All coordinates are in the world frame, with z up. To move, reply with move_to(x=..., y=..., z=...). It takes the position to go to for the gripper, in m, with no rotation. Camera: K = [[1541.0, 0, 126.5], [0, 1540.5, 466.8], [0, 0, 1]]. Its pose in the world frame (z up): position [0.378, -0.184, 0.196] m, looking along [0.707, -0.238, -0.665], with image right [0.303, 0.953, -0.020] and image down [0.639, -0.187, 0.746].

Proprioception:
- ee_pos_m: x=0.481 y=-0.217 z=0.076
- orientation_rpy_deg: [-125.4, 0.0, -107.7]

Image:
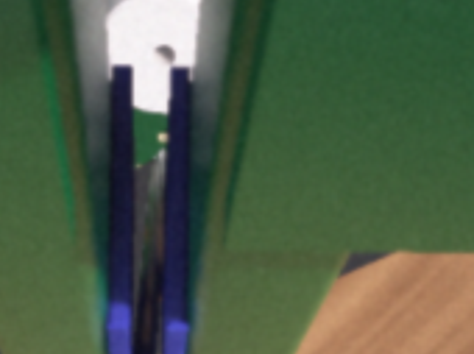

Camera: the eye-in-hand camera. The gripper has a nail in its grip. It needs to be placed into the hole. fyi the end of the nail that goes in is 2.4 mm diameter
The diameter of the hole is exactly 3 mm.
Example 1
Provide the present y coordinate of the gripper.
-0.217 m
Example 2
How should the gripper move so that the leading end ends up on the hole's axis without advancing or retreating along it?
move_to(x=0.480, y=-0.217, z=0.076)
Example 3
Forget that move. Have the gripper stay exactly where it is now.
move_to(x=0.481, y=-0.217, z=0.076)
